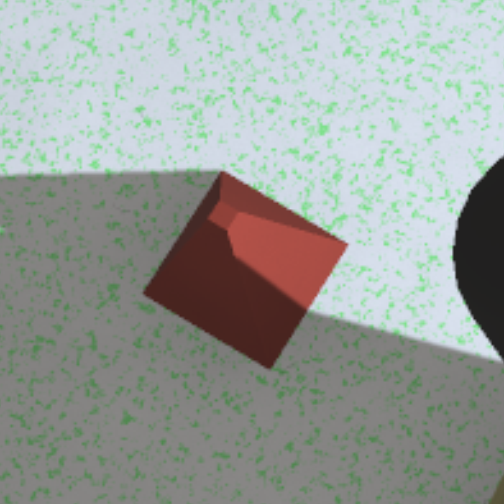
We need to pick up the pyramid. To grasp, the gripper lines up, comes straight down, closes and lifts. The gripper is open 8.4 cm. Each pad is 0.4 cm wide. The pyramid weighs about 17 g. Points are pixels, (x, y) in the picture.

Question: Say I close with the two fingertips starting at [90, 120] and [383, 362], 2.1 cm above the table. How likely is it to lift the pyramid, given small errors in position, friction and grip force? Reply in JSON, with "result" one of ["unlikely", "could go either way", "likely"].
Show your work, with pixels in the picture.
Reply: Way in: clear.
The fingers overlap it by 1.8 cm from their tips.
Width at the pads: 1.8 cm
Once gripped, the pads press on it about 25° from head-on.
Weight: about 17 g
Center of mass: [240, 255], 0.1 cm horizontally from the middle of where it's gripped
The pads can hold that.
Answer: {"result": "likely"}
